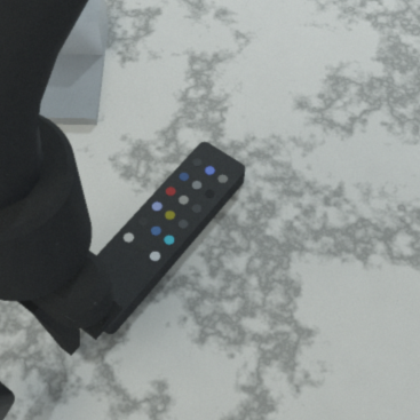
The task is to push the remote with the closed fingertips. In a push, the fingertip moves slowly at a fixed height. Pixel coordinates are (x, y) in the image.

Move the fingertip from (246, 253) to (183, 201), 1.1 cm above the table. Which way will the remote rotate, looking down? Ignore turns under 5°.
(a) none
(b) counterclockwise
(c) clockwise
b
